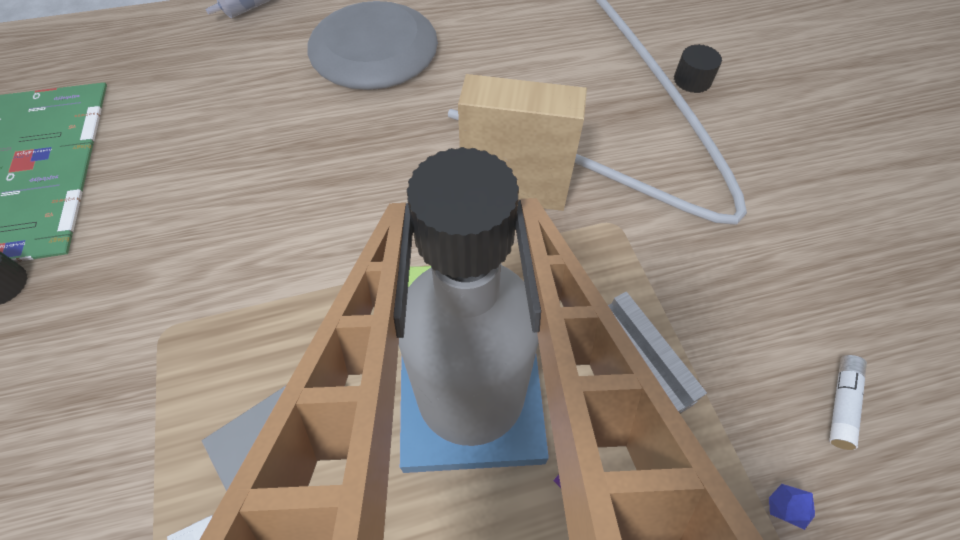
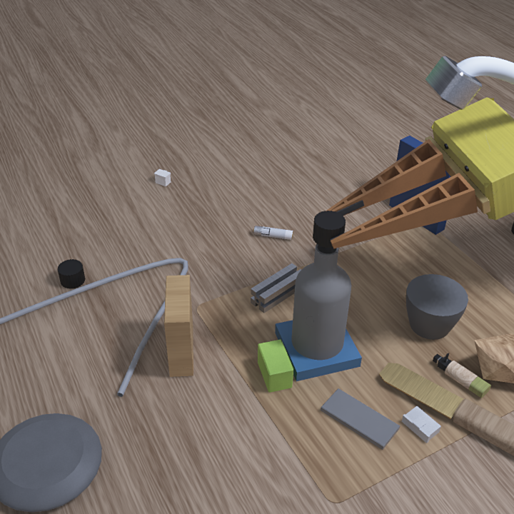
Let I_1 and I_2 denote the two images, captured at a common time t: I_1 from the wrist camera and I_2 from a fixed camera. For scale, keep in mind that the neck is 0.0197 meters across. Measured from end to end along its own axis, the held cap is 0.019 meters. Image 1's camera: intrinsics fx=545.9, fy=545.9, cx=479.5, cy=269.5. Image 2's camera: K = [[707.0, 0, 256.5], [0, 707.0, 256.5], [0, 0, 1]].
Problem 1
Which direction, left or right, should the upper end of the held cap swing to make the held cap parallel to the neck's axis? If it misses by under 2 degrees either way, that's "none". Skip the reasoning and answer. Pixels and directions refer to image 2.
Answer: none

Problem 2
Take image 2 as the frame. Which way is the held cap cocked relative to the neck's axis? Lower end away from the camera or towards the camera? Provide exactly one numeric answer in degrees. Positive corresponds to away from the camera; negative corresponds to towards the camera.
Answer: 0.0

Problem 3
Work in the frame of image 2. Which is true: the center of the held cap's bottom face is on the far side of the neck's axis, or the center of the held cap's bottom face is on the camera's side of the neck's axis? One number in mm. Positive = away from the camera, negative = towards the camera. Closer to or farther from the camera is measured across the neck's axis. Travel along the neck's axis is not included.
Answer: -0.1
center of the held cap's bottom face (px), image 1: (464, 235)
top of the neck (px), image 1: (465, 257)
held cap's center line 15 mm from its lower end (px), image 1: (463, 199)
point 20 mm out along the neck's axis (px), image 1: (464, 213)
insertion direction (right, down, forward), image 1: [0.00, 0.51, 0.86]
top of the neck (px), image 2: (327, 247)
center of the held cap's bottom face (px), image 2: (328, 237)
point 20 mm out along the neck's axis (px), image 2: (328, 228)
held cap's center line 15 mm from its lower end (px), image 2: (329, 223)
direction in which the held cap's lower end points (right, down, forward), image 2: [-0.01, 0.76, 0.65]
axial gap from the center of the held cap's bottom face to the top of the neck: 10.6 mm
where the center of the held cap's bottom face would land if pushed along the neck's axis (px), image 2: (327, 247)
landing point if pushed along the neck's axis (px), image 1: (465, 257)
